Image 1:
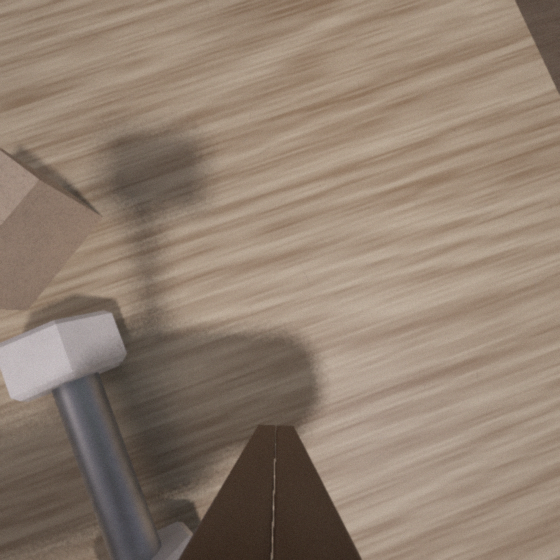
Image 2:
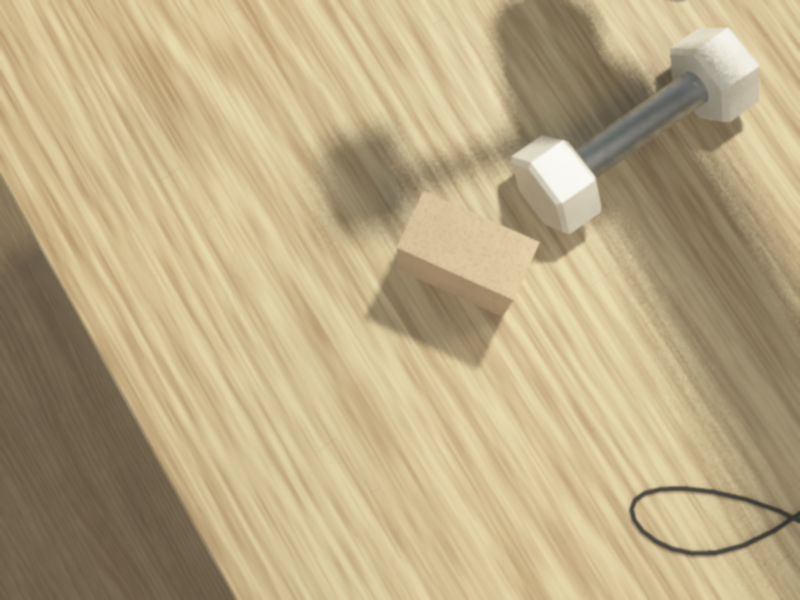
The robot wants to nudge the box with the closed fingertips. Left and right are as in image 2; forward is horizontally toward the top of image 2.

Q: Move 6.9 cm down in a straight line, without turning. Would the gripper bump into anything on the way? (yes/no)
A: no
